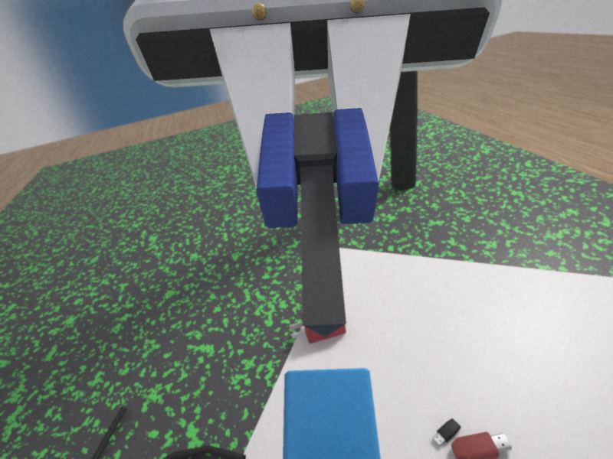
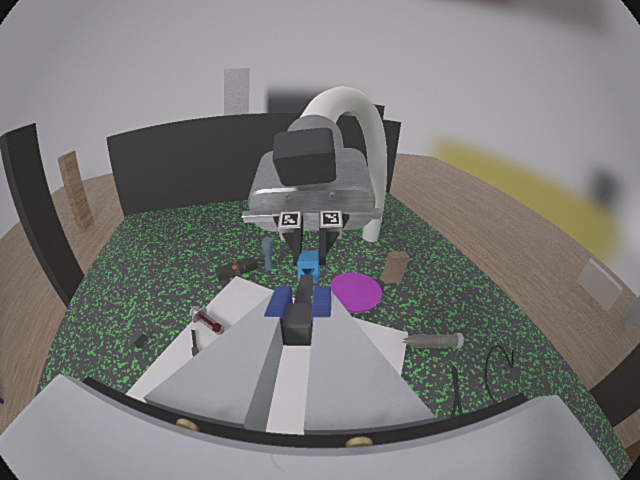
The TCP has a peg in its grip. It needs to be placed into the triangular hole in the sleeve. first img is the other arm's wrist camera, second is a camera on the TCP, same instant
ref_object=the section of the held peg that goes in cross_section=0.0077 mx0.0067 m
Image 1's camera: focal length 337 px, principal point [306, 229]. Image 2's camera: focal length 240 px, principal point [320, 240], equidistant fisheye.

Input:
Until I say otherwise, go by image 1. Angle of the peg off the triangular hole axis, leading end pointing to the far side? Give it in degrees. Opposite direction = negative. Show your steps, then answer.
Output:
Leading end at [324, 329]
50 mm back along its center line: [315, 146]
If it were straight, that would be at [315, 148]
The difference has a component of 1.7 px to the near side
At about 2.92 px/mm, that's 1.7 / 2.92 = 0.6 mm
Its back end leans asin(0.6 / 50) = 1° that way, so its leading end points to the far side
So: 1
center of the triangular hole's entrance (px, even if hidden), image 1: [327, 379]
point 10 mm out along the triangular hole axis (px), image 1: [324, 321]
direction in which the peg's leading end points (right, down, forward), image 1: [0.02, 0.81, -0.59]
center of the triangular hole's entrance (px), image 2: [308, 272]
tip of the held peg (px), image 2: [307, 277]
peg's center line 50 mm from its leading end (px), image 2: [299, 324]
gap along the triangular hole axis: 8.6 mm
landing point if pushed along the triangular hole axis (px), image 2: [308, 272]
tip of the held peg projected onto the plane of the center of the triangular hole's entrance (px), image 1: [327, 379]
